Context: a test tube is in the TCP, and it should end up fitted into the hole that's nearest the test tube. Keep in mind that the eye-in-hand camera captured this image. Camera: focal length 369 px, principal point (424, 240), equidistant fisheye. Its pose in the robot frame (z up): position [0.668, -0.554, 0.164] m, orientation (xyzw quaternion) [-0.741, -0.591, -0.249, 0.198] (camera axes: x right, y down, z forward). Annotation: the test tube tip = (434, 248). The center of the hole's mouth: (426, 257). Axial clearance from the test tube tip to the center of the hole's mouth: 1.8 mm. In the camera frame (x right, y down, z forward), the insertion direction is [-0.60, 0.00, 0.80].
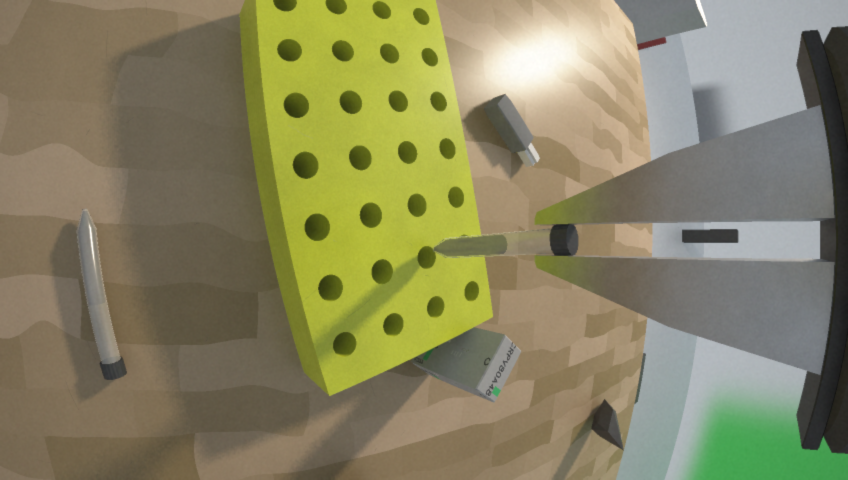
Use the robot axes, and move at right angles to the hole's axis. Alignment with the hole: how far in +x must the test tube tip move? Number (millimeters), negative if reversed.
3.1

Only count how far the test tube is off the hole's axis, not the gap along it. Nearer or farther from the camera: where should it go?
nearer

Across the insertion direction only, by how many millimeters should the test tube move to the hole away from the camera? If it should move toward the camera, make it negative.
-2.6 mm

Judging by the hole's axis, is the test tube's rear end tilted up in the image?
yes

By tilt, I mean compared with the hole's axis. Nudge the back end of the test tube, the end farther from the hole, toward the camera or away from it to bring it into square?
Toward the camera

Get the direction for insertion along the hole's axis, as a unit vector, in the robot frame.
[0.00, 0.00, -1.00]

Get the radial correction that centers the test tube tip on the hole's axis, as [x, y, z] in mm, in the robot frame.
[3.1, -3.6, 0.0]

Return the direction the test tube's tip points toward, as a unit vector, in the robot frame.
[0.04, -0.13, -0.99]

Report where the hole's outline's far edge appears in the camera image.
(435, 257)

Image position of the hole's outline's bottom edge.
(426, 269)

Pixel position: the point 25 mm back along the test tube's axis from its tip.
(477, 246)

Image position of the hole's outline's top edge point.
(427, 245)

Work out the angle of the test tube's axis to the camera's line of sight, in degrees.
45.4

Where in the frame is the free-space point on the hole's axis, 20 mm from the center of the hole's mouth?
(456, 259)

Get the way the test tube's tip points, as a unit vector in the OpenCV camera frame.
[-0.69, 0.06, 0.72]

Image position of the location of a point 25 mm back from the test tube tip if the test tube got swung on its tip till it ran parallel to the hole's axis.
(472, 250)

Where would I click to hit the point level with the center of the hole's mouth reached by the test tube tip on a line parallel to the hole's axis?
(431, 248)
